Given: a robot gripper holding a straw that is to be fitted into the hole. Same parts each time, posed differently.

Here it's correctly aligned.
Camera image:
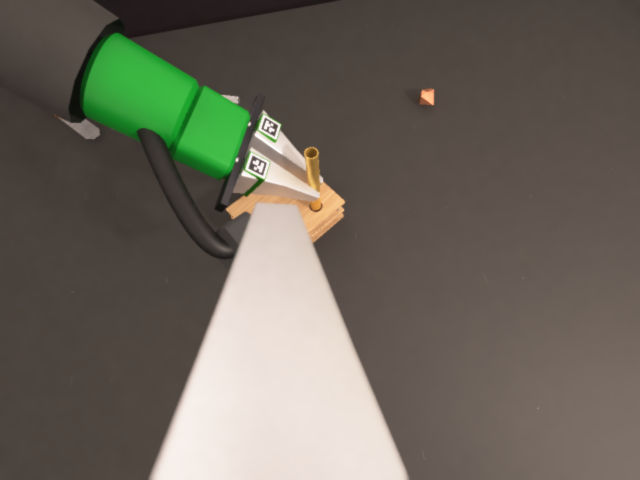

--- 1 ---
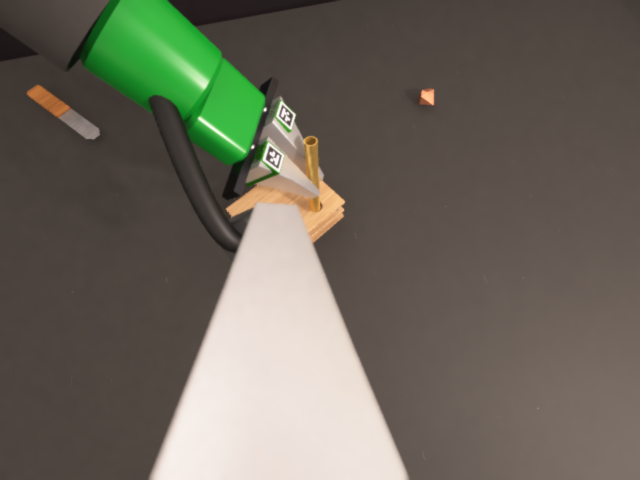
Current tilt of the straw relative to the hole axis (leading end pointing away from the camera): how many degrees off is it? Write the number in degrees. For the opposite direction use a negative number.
-10.2
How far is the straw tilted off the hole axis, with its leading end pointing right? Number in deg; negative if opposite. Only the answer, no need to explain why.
-1.0
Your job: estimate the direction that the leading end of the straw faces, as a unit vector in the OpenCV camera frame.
[0.03, 0.54, 0.84]

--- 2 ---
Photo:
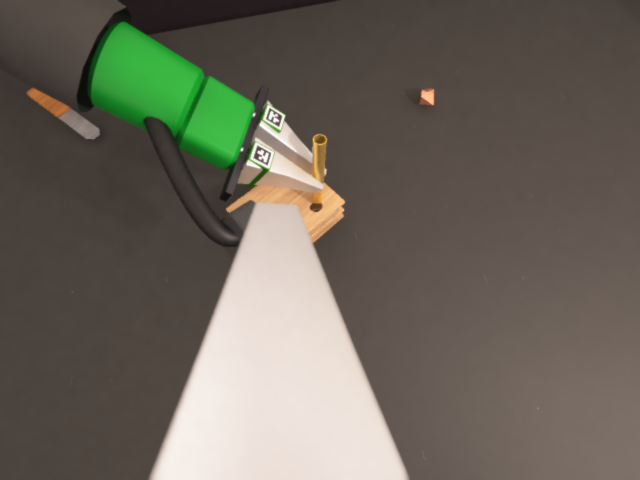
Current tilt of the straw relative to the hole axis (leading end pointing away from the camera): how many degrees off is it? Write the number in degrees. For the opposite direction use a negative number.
-3.4
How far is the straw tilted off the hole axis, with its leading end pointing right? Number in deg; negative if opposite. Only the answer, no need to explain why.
-3.9
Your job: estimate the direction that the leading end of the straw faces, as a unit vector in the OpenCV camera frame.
[-0.03, 0.44, 0.90]
